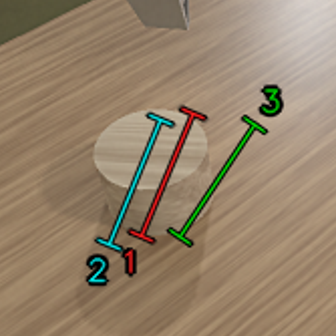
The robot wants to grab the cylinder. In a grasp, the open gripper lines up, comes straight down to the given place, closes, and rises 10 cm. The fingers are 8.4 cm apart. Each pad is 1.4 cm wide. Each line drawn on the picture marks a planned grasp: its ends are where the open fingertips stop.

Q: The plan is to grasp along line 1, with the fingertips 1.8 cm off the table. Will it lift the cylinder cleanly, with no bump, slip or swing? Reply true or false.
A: true
